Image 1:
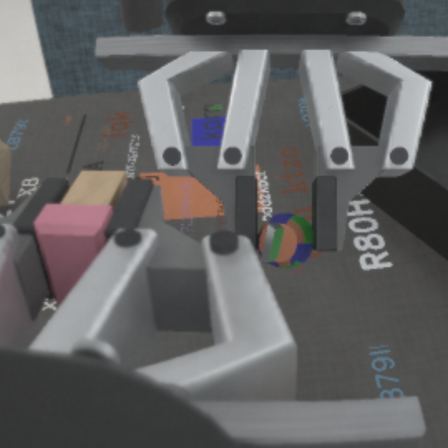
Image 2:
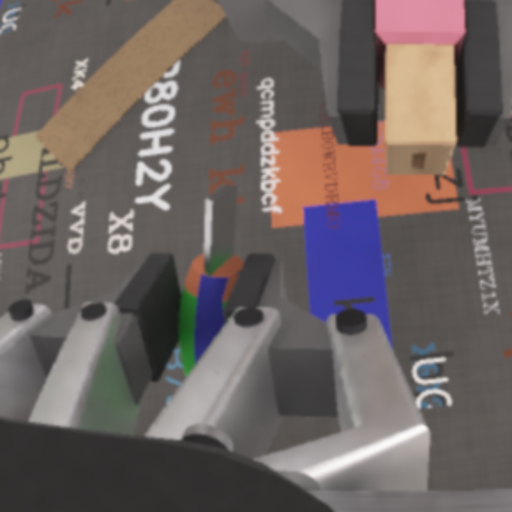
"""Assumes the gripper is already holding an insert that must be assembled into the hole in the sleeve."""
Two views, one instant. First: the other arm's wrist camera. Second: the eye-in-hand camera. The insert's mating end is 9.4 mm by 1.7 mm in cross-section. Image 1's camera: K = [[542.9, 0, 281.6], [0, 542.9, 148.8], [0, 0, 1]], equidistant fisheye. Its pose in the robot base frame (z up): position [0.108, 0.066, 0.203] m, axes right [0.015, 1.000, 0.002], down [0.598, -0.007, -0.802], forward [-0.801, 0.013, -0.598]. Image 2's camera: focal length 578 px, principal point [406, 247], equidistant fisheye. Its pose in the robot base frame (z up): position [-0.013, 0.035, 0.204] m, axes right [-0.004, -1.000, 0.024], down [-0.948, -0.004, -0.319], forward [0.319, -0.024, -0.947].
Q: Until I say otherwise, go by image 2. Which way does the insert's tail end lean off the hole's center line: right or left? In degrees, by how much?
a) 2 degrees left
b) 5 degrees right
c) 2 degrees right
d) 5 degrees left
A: d

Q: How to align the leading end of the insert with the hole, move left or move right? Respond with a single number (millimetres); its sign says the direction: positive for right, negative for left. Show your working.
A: Leading end at [221, 192], hole at [418, 161]
Gap along the axis ≈ 2.2 mm
Pushed straight in, it lands at [222, 179]
Its miss has a component of 196.1 px left
Scale that way ≈ 6.28 px/mm
Offset = 196.1 / 6.28 = 31.2 mm
Answer: 31.2

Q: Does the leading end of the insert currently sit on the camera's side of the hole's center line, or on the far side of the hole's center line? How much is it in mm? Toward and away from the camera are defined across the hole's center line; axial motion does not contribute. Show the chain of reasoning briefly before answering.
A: Image 2: leading end at [221, 192], hole at [418, 161]
Image 1: leading end at [267, 244], hole at [109, 206]
Let g be the gap along the axis, d the offset away from image 2's camera, and s the offset to the right in image 2
s ≈ -31.2 mm
In image 2 it looks 4.6 mm out along the axis: 0.96 g + 0.26 d + 0.05 s = 4.6
In image 1 it looks 7.6 mm out along the axis: 0.58 g - 0.63 d - 0.52 s = 7.6
Solving: g = 2.2 mm, d = 15.7 mm
Answer: far side, 15.7 mm

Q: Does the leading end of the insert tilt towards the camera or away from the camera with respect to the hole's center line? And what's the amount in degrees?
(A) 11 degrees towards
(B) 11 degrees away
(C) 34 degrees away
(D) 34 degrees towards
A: D

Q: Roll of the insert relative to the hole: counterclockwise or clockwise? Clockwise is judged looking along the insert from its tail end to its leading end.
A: counterclockwise
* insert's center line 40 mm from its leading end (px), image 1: [292, 239]
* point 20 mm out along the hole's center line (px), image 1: [131, 163]
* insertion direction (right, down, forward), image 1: [0.02, 0.43, -0.91]
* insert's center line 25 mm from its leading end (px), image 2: [217, 314]
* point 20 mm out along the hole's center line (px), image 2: [418, 296]
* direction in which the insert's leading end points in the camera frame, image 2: [0.18, -0.89, -0.43]
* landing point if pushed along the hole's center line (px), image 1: [267, 250]
